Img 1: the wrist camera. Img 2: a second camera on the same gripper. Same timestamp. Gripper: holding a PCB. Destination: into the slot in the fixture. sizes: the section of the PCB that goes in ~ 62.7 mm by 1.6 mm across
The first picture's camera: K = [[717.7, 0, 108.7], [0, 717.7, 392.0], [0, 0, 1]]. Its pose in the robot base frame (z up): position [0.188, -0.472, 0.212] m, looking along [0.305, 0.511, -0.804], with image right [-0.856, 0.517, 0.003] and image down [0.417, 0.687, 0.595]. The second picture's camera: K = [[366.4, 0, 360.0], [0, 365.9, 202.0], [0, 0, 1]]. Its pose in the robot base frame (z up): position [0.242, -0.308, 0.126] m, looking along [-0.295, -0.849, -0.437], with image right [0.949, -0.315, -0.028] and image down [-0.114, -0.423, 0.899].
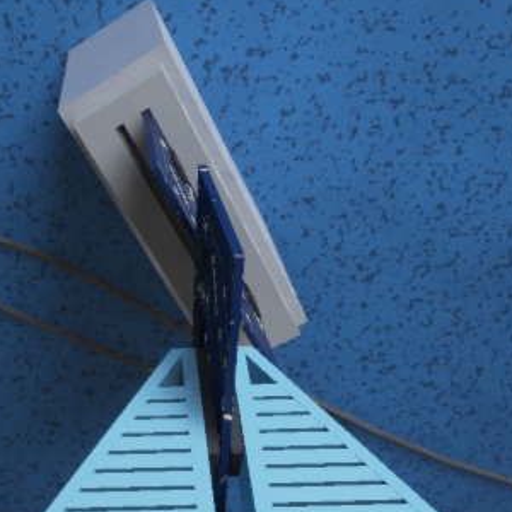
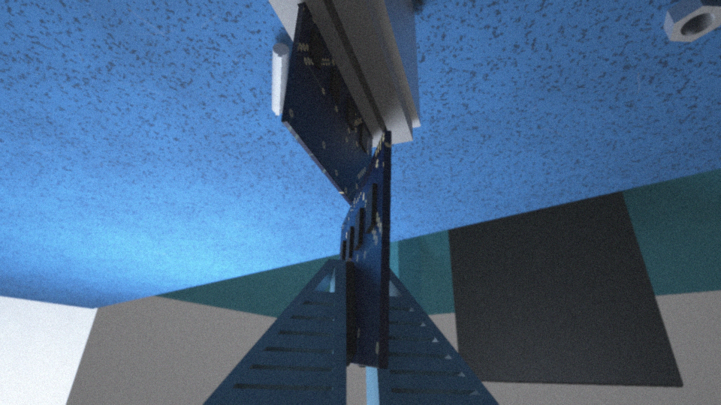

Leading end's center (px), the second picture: [359, 191]
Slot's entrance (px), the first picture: [180, 231]
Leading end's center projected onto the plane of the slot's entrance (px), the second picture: [363, 81]
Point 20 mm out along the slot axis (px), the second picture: [361, 130]
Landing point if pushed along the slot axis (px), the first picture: [180, 232]
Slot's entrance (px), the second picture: [363, 81]

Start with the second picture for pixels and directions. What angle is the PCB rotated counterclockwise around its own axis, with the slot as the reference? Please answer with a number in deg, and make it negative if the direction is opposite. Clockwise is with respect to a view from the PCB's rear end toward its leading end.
-29
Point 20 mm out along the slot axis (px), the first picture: [187, 266]

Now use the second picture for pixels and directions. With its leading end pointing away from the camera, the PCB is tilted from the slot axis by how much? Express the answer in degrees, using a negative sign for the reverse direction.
-3

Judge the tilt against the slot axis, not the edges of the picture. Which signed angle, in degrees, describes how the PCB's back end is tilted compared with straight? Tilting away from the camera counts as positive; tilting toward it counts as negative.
+3°
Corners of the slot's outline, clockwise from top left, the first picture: [115, 129], [124, 124], [236, 318], [228, 322]
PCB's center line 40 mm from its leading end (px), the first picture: [222, 418]

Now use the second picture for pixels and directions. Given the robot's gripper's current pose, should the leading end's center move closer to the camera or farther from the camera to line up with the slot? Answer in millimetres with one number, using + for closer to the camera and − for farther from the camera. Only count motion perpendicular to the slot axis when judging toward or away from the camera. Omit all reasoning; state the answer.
0.0
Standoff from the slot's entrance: 41.1 mm
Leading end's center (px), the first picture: [196, 311]

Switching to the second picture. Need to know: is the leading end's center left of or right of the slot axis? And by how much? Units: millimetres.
Right, 0.1 mm
